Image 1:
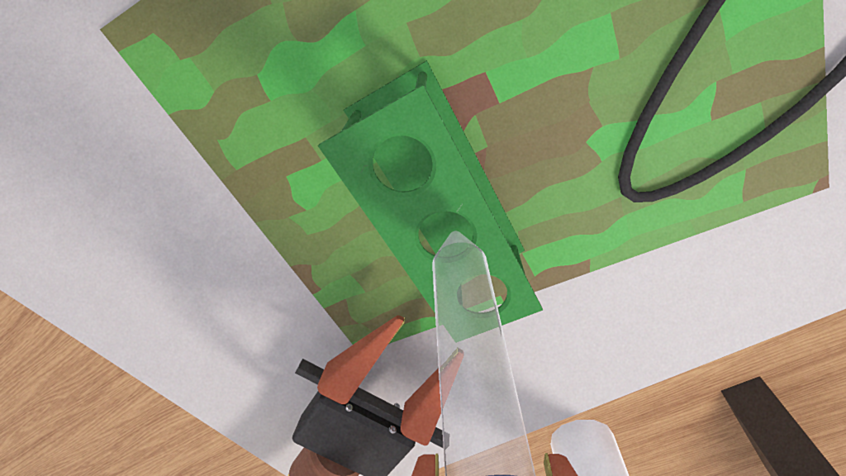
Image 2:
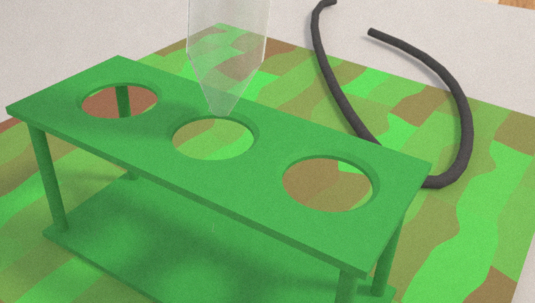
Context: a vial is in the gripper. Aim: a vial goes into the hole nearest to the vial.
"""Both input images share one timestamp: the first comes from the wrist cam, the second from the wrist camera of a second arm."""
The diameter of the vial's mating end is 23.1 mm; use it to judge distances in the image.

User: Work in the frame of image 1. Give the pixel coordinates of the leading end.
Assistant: [455, 236]
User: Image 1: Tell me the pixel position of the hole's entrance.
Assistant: [445, 237]
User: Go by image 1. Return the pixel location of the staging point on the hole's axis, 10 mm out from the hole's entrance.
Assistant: [446, 248]
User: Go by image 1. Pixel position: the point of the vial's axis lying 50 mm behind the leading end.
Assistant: [466, 314]
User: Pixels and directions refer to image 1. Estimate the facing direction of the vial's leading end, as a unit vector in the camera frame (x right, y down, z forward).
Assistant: [-0.02, -0.58, 0.82]
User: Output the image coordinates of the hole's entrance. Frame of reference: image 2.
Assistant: [213, 132]
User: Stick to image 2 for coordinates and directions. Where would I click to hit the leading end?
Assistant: [220, 111]
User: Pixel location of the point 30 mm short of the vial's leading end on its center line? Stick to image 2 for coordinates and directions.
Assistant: [227, 24]
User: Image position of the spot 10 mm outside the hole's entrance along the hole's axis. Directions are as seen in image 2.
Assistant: [212, 105]
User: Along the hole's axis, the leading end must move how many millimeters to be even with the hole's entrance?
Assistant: 4.7 mm
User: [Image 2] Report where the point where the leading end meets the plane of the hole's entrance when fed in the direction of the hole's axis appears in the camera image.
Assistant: [220, 124]
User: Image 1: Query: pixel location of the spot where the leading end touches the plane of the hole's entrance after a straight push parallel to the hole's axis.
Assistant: [455, 231]
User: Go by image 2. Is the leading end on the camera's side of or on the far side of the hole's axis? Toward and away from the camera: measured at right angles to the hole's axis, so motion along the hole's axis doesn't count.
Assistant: far side
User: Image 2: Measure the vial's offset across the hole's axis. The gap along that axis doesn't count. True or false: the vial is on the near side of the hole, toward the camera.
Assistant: False
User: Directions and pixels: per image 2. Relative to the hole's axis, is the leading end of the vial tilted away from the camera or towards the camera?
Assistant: away
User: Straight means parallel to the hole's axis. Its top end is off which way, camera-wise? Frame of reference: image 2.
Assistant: Toward the camera.
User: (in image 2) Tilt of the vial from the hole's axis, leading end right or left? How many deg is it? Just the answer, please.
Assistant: left, 4.5 deg
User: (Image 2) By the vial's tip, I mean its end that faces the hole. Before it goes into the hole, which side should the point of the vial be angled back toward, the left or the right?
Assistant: It should be angled back toward the right.
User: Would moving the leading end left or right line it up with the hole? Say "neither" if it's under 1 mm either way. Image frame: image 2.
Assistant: left
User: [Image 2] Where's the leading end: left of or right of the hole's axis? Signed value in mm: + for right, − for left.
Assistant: 2.6
